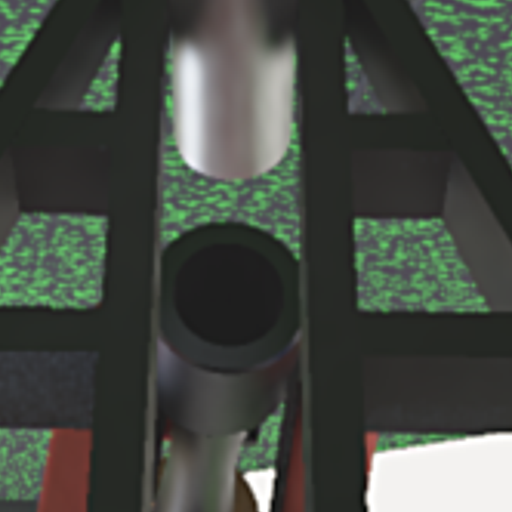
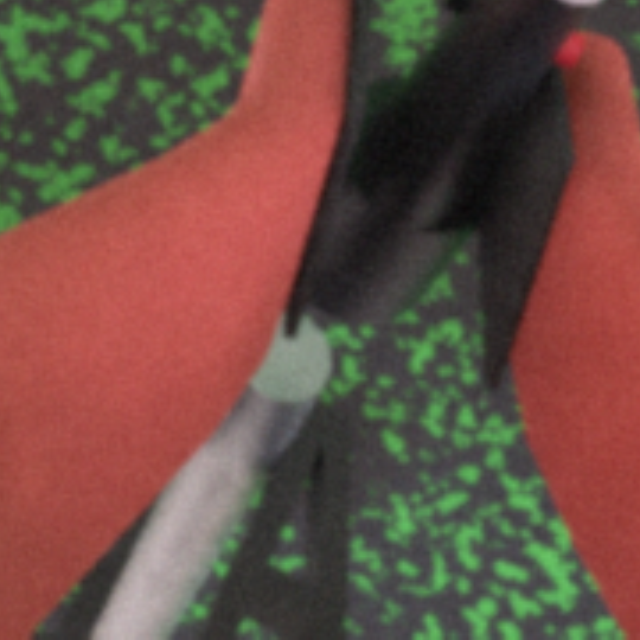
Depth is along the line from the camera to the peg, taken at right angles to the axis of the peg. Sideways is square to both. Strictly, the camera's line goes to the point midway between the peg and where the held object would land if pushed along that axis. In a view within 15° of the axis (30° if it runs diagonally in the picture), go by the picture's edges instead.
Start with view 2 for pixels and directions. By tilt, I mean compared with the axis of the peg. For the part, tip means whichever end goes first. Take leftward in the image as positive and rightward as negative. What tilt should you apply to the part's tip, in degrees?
-4°
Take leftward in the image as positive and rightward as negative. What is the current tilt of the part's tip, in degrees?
4°
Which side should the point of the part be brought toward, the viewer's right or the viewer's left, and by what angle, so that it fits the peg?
The viewer's right, 4°
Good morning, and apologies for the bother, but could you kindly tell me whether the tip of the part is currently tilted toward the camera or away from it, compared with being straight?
Toward
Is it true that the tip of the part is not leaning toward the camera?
No
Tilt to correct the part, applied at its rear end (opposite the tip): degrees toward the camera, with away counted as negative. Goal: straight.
4°
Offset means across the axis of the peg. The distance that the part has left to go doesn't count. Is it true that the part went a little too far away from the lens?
No
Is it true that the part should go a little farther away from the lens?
Yes
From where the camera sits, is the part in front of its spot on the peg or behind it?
in front
